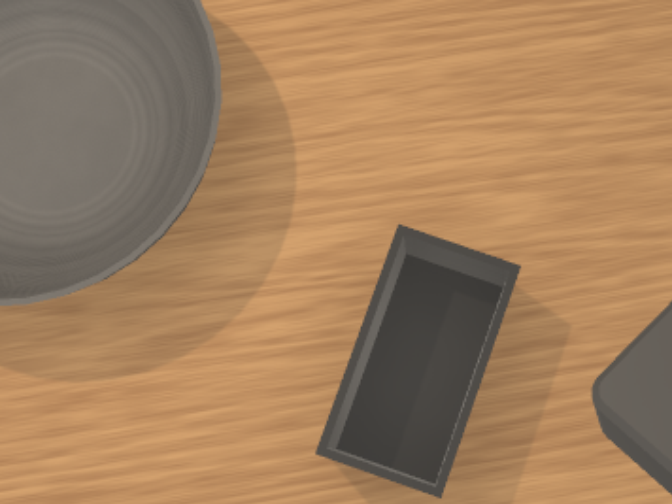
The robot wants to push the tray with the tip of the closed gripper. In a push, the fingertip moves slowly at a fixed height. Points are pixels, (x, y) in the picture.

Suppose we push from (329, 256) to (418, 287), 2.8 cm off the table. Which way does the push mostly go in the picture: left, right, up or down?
right

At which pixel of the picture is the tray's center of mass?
(420, 364)

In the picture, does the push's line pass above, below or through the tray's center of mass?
Above it

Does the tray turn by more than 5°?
Yes.
